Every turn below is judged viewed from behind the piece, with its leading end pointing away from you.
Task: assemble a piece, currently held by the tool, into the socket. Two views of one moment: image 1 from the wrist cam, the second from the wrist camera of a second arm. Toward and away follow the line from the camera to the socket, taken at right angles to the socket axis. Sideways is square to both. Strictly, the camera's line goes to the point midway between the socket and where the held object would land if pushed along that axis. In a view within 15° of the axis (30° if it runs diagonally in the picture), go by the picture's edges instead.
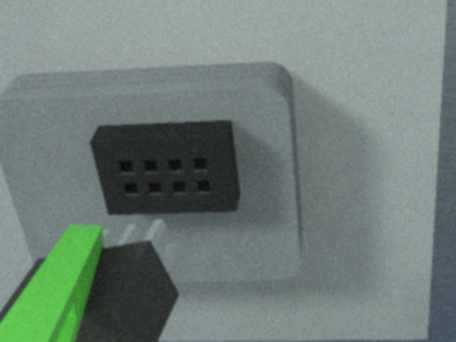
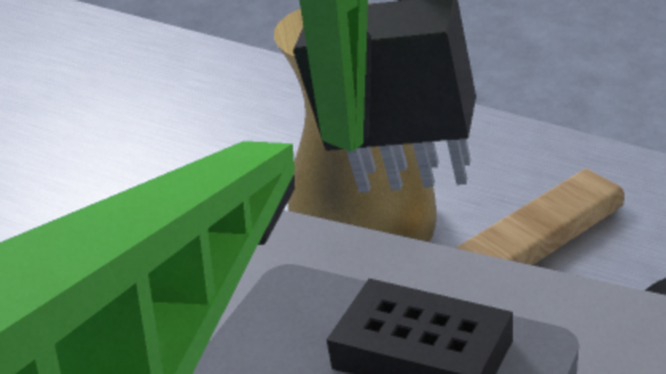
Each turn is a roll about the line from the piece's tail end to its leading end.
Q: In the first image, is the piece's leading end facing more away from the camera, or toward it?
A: away
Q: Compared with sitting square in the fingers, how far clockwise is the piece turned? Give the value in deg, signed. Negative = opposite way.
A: -22
